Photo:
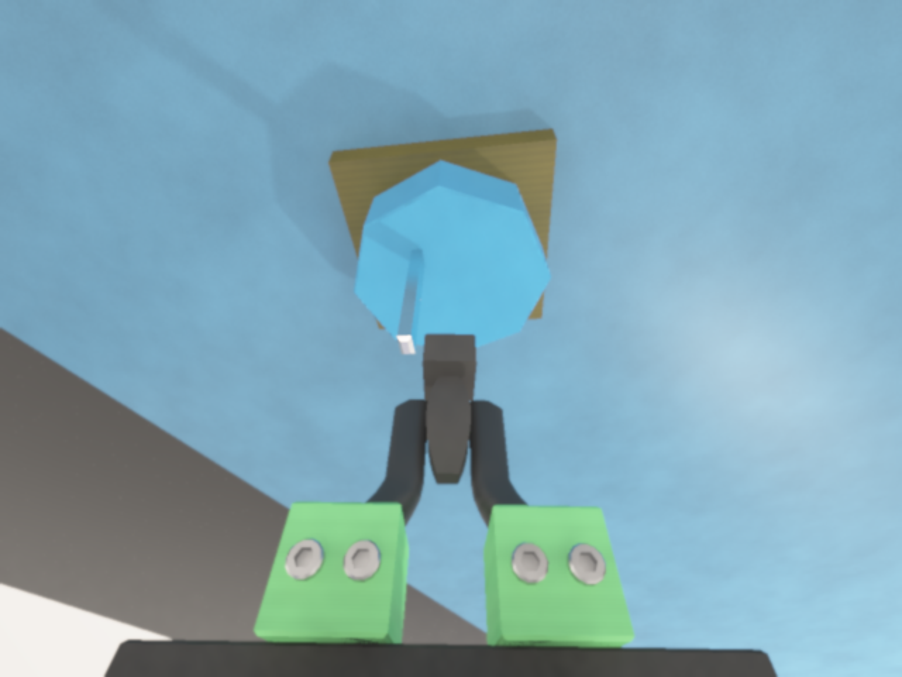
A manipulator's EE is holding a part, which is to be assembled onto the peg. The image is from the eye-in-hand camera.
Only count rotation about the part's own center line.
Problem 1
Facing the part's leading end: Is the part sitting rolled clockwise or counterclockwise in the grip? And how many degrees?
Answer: 0 degrees

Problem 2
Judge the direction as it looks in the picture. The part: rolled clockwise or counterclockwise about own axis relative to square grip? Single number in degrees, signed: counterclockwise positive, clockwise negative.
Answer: 0

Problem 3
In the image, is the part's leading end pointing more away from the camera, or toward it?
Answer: Away

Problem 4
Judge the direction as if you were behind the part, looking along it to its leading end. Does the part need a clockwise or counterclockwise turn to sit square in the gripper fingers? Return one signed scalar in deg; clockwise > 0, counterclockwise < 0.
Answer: 0
